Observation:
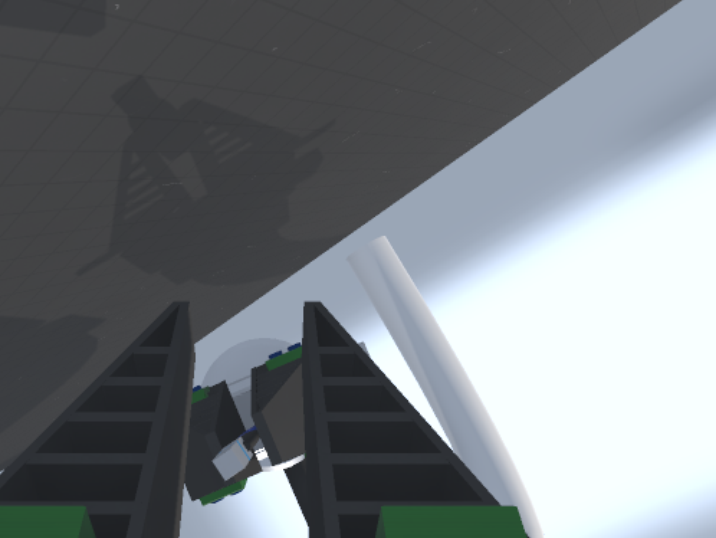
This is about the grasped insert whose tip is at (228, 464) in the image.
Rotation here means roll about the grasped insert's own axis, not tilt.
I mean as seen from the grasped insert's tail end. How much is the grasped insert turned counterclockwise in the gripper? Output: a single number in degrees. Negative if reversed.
-12

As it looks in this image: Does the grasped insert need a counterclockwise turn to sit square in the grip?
No

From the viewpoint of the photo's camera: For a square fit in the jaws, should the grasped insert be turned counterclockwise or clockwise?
Clockwise
